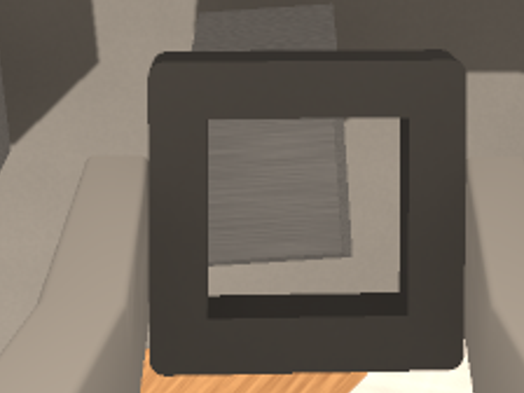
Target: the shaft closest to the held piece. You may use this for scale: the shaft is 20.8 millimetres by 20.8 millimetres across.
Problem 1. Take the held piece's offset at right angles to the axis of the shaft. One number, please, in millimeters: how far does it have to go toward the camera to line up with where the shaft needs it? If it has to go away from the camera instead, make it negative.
-0.8 mm

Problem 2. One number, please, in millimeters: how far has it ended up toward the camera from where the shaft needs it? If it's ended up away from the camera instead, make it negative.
+0.8 mm

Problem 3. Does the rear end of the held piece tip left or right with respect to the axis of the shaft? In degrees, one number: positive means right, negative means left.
2

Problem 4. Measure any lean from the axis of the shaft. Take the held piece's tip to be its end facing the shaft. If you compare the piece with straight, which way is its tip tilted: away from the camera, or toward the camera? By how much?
Away from the camera, 10 degrees

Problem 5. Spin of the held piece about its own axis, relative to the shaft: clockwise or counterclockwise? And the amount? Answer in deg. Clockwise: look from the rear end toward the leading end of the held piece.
clockwise, 4°
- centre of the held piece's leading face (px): (304, 199)
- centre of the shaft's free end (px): (265, 191)
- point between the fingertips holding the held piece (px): (306, 221)
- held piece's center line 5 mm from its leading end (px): (306, 210)
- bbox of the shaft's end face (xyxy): [187, 119, 341, 262]
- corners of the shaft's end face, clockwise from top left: (187, 129), (333, 119), (341, 253), (199, 262)
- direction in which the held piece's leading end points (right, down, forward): [-0.06, -0.07, 1.00]
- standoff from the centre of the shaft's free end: 4.0 mm
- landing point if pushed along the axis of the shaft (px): (304, 186)
